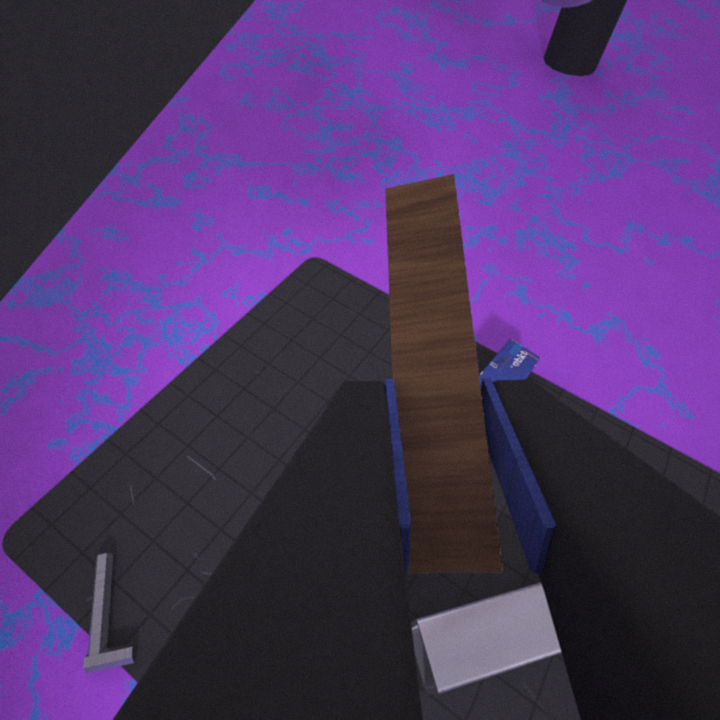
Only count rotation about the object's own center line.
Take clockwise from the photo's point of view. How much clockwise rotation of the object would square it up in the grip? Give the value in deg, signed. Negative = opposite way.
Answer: 15
